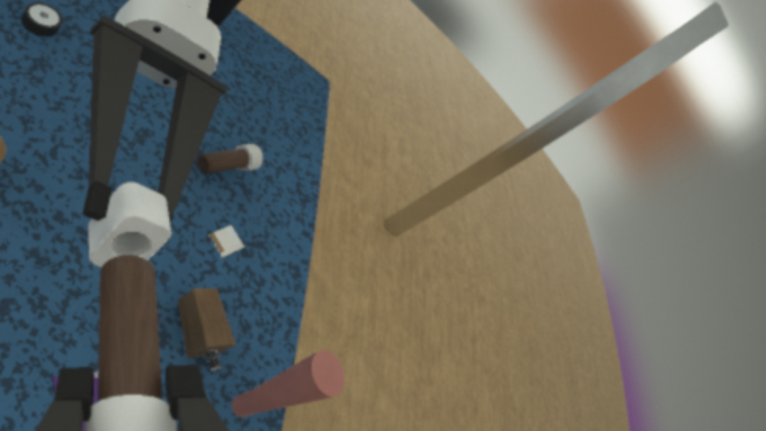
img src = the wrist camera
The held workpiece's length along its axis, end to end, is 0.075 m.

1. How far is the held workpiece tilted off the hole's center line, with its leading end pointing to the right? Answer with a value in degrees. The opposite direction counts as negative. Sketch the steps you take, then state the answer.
Leading end at (127, 269)
50 mm back along its center line: (129, 392)
If it were straight, that would be at (137, 393)
The difference has a component of 7.2 px to the left
At about 3.21 px/mm, that's 7.2 / 3.21 = 2.2 mm
Its back end leans asin(2.2 / 50) = 3° that way, so its leading end points to the right
=> +3
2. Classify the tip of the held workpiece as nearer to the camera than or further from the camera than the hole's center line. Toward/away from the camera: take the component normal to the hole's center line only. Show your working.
Leading end at (127, 269), hole at (130, 245)
Gap along the axis ≈ 61.3 mm
Pushed straight in, it lands at (119, 161)
Its miss has a component of 85.1 px nearer to the camera
Scale that way ≈ 1.51 px/mm
Offset = 85.1 / 1.51 = 56.4 mm
=> nearer
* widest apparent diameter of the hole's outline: 39 px
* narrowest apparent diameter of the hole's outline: 26 px
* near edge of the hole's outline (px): (129, 232)
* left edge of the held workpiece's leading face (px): (105, 270)
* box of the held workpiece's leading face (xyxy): [105, 254, 149, 282]
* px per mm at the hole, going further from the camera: 1.3
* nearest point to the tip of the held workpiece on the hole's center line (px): (139, 348)
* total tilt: 3°
